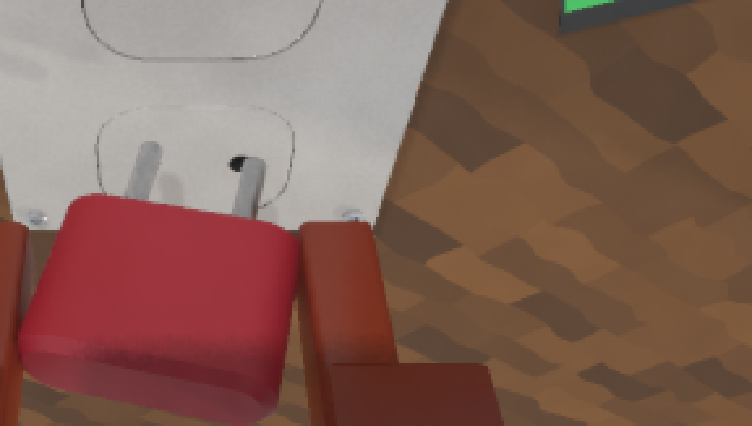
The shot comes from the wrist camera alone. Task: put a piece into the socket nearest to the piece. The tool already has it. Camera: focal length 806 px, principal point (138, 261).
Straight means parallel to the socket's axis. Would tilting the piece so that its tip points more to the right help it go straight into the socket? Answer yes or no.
no

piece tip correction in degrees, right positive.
-13

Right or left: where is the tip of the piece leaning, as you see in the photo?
right

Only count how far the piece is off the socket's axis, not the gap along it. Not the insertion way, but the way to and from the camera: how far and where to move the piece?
14.6 mm farther from the camera

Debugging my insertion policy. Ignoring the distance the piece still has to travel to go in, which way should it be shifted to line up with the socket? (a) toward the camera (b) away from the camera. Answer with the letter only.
b

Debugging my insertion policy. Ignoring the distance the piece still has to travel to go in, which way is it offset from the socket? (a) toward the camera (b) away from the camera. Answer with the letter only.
a

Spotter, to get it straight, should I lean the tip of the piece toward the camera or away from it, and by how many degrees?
Toward the camera, 2°

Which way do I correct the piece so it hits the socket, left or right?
left

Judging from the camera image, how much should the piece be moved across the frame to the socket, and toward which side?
1.9 mm toward the left
